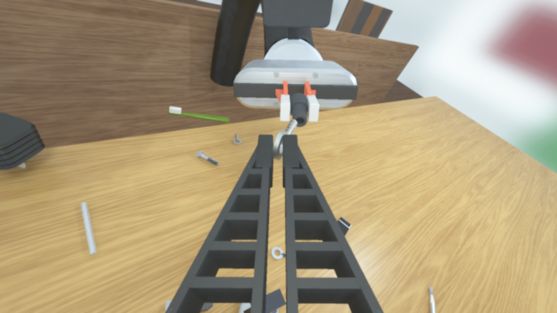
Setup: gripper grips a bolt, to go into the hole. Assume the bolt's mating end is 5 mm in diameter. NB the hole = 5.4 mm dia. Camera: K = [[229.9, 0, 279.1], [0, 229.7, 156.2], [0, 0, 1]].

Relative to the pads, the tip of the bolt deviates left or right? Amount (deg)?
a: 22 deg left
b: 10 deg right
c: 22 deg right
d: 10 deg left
c
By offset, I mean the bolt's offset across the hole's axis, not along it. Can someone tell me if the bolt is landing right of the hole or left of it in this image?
It's landing left of it.
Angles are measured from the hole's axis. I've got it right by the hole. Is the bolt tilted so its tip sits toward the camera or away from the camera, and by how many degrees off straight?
Tip away from the camera, 3°
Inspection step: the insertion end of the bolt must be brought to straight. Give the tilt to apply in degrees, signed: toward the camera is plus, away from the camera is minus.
3°
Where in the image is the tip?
[293, 122]
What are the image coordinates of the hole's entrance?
[299, 121]
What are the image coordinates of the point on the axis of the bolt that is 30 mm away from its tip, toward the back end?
[275, 152]
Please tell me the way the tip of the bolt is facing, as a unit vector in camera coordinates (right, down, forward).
[0.38, -0.67, 0.64]
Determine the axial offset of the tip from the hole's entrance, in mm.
1.0 mm
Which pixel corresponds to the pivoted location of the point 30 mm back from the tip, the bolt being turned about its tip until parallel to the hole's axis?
[295, 156]
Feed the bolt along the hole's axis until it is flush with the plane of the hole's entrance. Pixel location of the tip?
[293, 121]
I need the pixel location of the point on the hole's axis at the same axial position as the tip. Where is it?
[299, 122]
